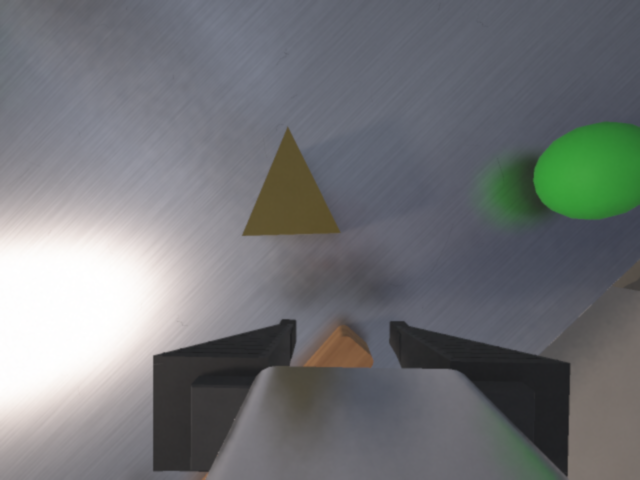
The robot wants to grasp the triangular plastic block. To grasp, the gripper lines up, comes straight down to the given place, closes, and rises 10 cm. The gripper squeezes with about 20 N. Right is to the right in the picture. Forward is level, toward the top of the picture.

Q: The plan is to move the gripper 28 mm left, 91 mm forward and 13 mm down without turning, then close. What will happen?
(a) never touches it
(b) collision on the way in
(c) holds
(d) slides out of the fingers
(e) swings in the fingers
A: c

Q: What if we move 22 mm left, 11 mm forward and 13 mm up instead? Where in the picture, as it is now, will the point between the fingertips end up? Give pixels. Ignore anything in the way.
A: [301, 318]

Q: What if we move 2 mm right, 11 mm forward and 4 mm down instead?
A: [346, 309]
